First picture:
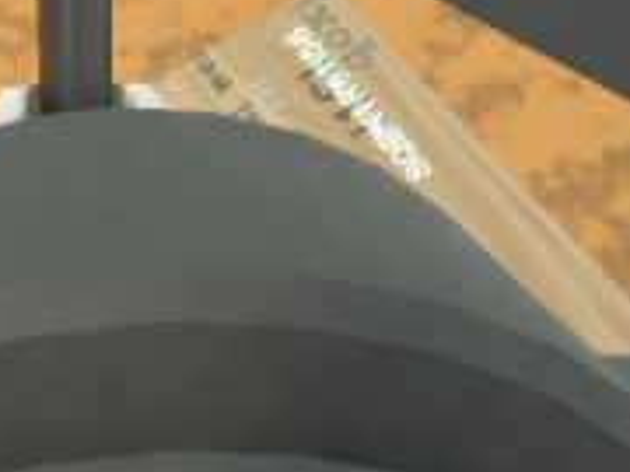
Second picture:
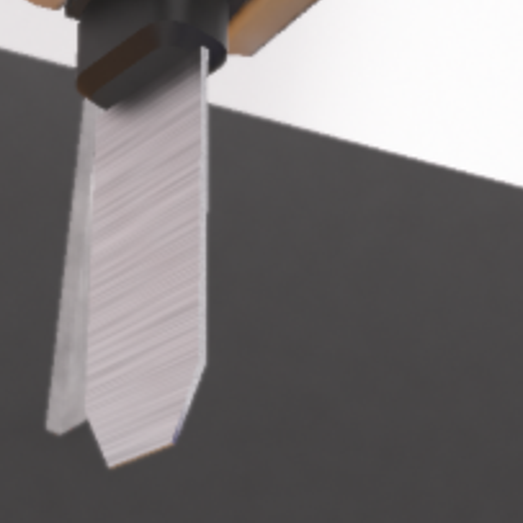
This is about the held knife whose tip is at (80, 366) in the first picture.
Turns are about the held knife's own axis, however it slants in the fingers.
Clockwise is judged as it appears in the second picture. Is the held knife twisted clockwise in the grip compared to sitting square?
yes
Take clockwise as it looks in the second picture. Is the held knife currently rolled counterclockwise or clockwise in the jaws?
clockwise
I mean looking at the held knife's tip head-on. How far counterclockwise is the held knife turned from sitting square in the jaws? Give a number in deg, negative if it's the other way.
-19.3
